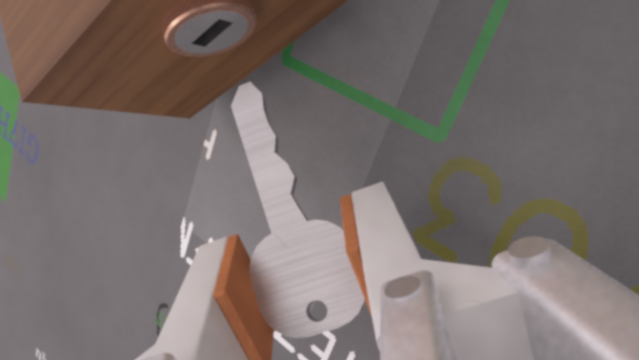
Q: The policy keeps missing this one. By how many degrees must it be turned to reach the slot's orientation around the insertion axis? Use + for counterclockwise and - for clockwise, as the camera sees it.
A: 30°

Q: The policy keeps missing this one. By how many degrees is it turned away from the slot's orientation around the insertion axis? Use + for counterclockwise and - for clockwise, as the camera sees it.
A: -30°

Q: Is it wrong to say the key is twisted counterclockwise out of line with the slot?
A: Yes

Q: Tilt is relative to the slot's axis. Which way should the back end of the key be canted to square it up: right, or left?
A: It should be canted left.

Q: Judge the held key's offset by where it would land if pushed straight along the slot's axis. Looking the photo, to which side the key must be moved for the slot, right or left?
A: Left

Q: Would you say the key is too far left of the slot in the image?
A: No

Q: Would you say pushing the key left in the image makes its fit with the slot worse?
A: No

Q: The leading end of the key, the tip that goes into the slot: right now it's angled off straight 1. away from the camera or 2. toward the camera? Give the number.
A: 2

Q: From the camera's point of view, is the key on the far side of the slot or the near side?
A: The far side

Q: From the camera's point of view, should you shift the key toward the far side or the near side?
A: The near side

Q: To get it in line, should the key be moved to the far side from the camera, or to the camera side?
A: To the camera side, 6 mm.
